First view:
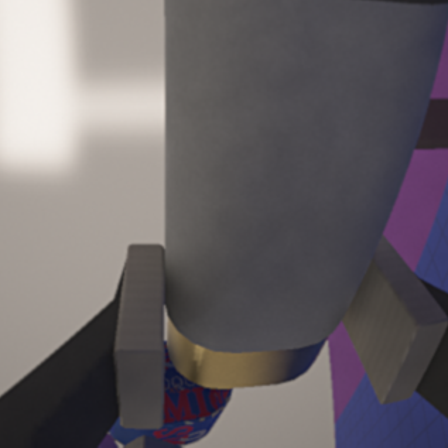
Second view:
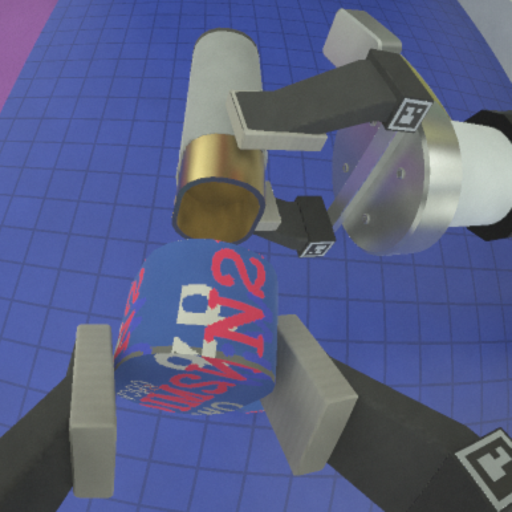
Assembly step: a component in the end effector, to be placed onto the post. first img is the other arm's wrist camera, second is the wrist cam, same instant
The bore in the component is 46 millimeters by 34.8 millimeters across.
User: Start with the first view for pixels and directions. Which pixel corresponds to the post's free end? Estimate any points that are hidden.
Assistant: (244, 336)
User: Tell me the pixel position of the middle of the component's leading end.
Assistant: (168, 381)
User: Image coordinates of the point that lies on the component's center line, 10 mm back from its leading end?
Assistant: (165, 391)
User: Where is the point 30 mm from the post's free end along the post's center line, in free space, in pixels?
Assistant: (231, 380)
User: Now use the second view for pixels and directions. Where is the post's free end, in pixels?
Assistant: (216, 215)
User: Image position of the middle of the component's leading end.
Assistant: (199, 291)
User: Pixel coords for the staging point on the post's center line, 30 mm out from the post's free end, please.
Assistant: (209, 286)
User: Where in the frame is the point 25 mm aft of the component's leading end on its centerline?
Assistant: (187, 374)
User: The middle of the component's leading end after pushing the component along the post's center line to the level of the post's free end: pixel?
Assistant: (211, 177)
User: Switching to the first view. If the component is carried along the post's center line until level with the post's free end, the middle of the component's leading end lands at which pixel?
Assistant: (171, 321)
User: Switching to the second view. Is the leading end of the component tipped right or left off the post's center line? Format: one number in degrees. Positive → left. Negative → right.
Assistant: +1
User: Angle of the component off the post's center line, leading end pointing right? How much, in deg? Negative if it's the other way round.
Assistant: -1
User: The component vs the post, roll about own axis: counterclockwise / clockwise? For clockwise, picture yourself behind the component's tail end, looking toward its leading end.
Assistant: Clockwise
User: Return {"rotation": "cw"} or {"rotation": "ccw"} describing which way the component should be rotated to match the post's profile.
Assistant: {"rotation": "ccw"}
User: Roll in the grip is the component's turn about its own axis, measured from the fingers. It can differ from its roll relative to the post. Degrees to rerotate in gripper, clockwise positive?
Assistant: -12°
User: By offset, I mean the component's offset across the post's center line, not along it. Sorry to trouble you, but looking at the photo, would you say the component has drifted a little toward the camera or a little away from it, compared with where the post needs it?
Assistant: toward
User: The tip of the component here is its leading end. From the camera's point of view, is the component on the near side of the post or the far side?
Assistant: The near side.
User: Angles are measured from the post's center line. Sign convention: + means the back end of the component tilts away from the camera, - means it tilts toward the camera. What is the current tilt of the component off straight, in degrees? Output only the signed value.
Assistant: -6
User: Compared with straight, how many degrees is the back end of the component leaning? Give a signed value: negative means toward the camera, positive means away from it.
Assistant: -6°
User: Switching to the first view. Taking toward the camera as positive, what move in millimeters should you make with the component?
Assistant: 2.2 mm
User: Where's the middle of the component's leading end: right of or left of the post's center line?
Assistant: Left
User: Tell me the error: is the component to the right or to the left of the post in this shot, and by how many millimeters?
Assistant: To the left, 21.8 millimeters
